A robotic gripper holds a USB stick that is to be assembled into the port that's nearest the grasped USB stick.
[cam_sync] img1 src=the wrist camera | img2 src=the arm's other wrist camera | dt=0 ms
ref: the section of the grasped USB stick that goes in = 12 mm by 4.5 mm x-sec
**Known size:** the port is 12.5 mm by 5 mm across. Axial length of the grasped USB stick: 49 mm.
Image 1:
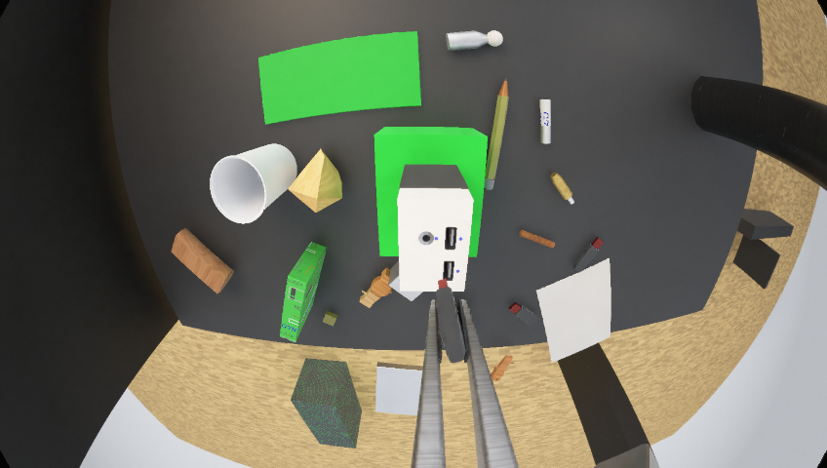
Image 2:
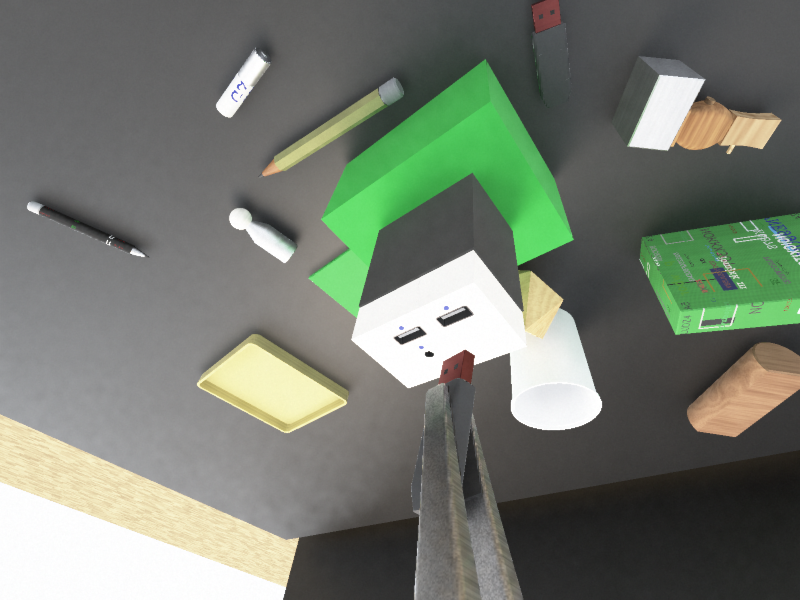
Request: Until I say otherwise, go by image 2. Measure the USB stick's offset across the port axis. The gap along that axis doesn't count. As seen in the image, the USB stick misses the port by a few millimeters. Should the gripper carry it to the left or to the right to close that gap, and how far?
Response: To the left, 1.9 mm
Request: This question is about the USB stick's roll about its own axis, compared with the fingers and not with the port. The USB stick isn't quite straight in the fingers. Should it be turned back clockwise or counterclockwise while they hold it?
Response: It should be turned back clockwise, 17 degrees.
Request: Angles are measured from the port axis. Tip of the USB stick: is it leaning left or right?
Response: Right.
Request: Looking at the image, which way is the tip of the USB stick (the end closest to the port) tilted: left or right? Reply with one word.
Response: right
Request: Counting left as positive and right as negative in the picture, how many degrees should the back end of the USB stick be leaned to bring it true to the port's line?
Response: -7°
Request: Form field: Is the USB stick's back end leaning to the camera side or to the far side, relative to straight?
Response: The back end leans 5° to the far side.
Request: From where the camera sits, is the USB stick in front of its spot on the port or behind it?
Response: behind
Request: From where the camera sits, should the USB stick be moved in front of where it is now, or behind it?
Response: in front
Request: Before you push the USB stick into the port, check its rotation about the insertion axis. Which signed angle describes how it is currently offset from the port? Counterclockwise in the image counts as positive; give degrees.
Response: +17°
